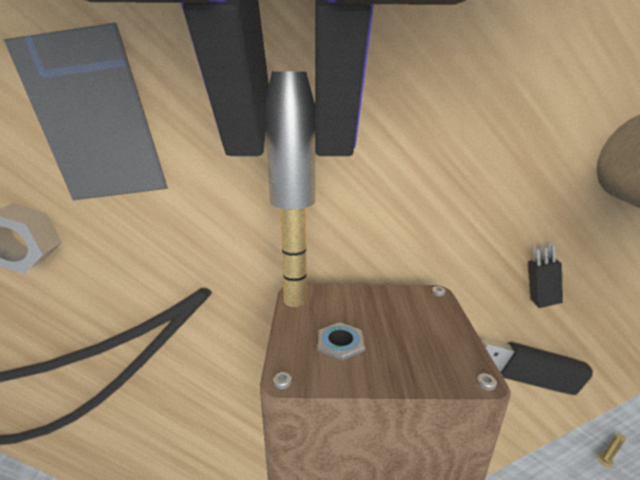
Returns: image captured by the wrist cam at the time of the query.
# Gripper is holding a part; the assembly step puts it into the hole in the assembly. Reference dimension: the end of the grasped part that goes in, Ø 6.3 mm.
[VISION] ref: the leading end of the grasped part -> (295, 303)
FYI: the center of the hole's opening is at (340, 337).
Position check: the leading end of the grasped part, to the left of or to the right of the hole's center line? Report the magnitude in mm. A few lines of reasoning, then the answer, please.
Tip at (295, 303), hole at (340, 337)
Gap along the axis ≈ 7.2 mm
Pushed straight in, it lands at (296, 324)
Its miss has a component of 44.6 px to the left
Scale that way ≈ 3.56 px/mm
Offset = 44.6 / 3.56 = 12.5 mm
Answer: 12.5 mm left

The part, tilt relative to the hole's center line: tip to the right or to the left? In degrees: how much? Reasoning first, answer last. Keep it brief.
Tip at (295, 303)
50 mm back along its center line: (290, 115)
If it were straight, that would be at (290, 115)
The difference has a component of 0.0 px to the right
At about 4.5 px/mm, that's 0.0 / 4.5 = 0.0 mm
Its tail end leans asin(0.0 / 50) = 0° that way
Answer: 0°

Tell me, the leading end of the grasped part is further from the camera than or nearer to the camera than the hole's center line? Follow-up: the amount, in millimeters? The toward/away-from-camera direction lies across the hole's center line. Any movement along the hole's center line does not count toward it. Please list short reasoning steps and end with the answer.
Tip at (295, 303), hole at (340, 337)
Gap along the axis ≈ 7.2 mm
Pushed straight in, it lands at (296, 324)
Its miss has a component of 13.7 px further from the camera
Scale that way ≈ 2.3 px/mm
Offset = 13.7 / 2.3 = 6.0 mm
Answer: 6.0 mm further

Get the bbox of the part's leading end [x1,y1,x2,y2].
[287, 298, 303, 307]

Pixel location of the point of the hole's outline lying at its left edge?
(328, 337)

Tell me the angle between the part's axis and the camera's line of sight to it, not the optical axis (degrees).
55
